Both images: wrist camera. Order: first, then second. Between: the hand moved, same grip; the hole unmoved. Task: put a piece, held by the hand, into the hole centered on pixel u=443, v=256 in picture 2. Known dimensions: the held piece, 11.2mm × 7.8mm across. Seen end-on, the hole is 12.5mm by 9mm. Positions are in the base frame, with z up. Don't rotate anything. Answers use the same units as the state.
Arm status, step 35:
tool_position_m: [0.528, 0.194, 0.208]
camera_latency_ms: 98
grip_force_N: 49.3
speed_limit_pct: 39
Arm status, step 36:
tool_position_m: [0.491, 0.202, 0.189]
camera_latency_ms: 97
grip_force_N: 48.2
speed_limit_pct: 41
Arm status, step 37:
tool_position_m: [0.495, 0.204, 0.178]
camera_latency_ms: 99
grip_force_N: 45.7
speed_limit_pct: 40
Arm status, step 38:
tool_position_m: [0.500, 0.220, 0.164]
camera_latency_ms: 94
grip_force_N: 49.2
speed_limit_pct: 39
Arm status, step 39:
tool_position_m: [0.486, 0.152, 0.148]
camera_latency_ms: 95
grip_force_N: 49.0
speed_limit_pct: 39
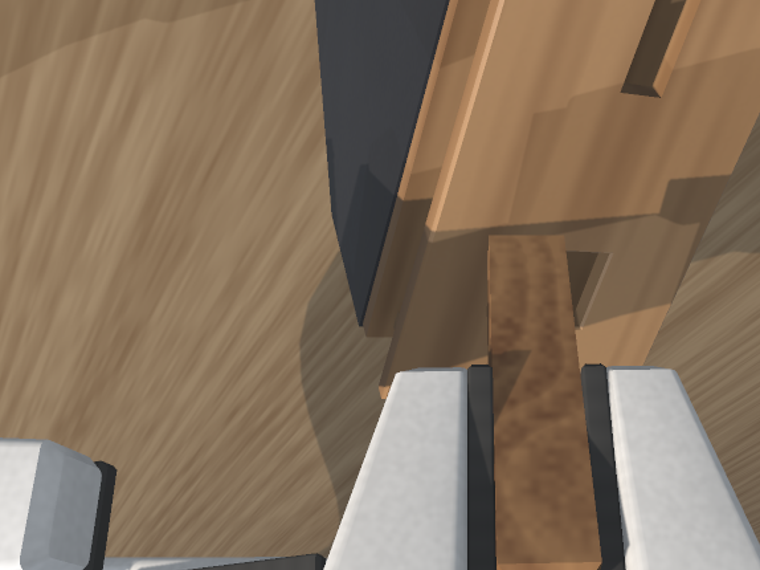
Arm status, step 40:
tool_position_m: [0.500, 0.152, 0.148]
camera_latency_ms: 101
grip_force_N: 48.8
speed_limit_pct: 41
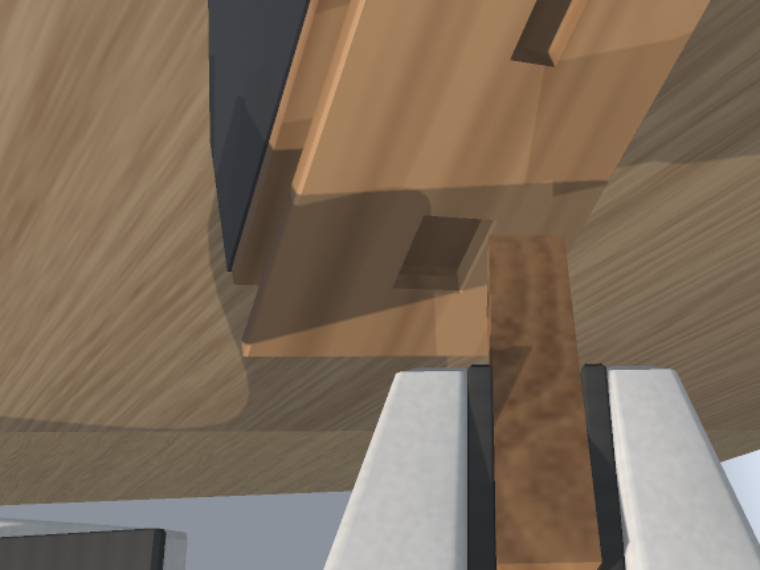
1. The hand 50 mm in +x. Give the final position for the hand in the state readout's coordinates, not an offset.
[0.550, 0.152, 0.148]
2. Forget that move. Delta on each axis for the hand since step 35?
[-0.028, -0.042, -0.060]
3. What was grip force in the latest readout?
48.8 N
